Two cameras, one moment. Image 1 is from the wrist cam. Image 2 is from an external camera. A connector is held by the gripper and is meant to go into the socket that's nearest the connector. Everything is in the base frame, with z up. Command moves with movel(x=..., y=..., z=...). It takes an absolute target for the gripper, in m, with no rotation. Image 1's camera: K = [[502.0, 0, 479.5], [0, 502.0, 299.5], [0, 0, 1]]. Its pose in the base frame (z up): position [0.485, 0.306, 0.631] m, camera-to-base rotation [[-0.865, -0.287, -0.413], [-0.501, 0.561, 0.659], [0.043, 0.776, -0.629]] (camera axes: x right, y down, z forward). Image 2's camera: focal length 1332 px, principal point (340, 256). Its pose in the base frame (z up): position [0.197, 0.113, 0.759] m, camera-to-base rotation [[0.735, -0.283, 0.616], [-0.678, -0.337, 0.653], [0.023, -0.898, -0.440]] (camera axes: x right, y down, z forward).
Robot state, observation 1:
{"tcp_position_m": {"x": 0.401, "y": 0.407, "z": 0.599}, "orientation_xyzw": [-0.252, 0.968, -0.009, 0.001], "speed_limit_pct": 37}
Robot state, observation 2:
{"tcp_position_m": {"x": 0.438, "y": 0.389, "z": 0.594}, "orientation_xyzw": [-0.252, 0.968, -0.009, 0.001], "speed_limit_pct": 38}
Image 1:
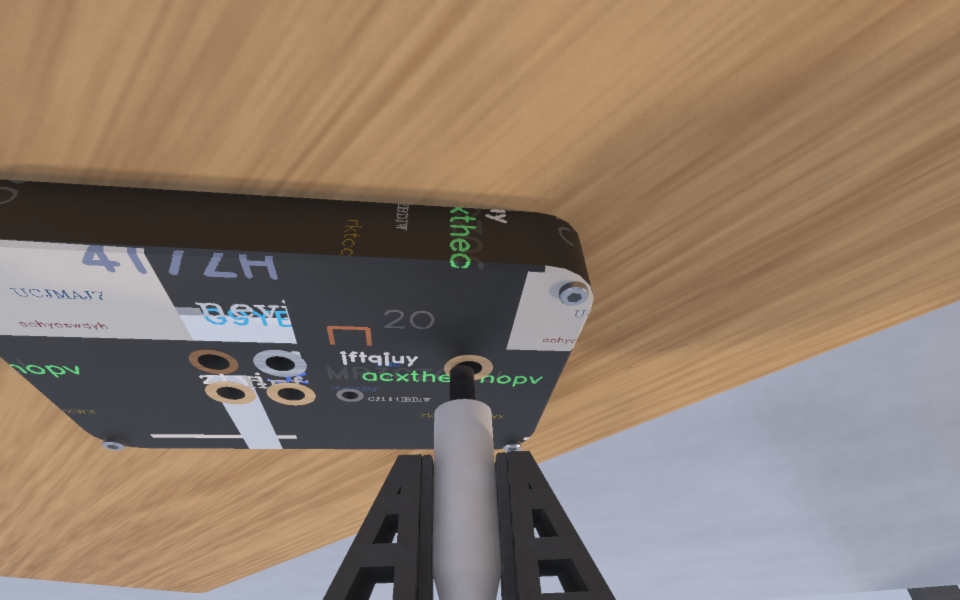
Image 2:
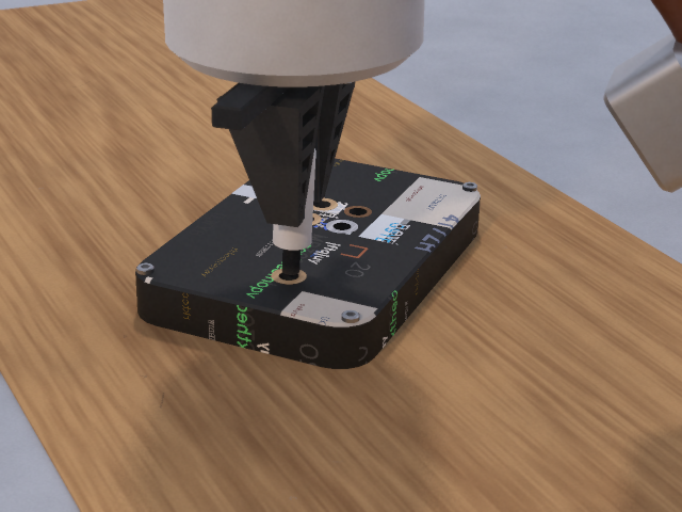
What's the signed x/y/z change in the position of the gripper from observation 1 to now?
{"x": 0.037, "y": -0.018, "z": -0.005}
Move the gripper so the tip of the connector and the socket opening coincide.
movel(x=0.437, y=0.388, z=0.594)
